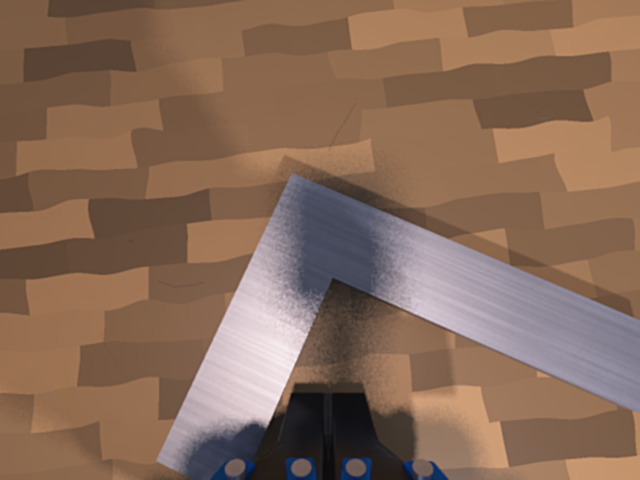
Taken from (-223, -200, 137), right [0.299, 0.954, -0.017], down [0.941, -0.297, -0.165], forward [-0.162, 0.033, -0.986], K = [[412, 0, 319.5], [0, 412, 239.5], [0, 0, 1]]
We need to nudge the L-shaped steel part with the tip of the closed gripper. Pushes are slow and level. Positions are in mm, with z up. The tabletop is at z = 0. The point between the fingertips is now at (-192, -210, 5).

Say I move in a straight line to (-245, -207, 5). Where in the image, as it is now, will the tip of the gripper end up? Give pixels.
(285, 250)

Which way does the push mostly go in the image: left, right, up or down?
up

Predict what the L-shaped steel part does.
It slides, and turns clockwise by about 35° (seen from above).
